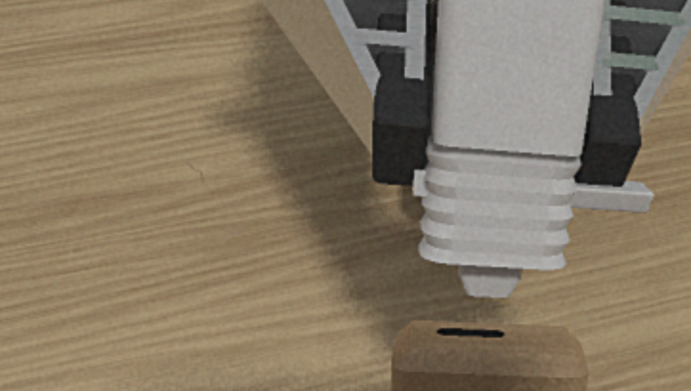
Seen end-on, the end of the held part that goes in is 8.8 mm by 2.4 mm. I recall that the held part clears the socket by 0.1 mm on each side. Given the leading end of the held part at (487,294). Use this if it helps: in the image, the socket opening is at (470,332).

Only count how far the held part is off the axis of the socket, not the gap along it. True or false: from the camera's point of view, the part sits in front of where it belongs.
False

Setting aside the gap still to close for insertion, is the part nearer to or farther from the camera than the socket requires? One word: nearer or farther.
farther

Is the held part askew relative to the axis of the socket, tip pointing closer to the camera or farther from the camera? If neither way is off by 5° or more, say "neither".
neither

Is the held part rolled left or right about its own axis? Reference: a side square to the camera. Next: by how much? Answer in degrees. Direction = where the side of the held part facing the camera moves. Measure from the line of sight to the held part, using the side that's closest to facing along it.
Right, 7.6°

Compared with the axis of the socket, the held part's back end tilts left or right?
Right

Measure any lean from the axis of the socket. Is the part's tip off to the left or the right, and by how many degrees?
The left, 2.3°
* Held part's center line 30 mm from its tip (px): (511,64)
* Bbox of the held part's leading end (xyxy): [467, 292, 508, 297]
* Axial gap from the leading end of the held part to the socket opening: 1.2 mm
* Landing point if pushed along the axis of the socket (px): (487,302)
